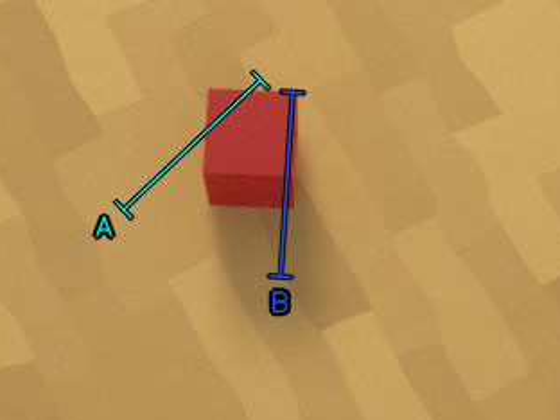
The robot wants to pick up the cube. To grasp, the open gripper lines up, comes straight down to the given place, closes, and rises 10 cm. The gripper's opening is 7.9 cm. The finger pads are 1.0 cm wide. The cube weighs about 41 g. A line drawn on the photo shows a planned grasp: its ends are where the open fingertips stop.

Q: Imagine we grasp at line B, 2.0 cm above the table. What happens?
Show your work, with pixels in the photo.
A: Open fingertips: [280, 276] and [292, 92]
Way in: clear.
The fingers overlap it by 1.5 cm from their tips.
Width at the pads: 3.5 cm
Once gripped, the pads press on it about 5° from head-on.
Weight: about 41 g
Center of mass: [252, 150], 1.6 cm horizontally from the middle of where it's gripped
The pads can hold that.
Answer: It's held firmly, and lifts cleanly.
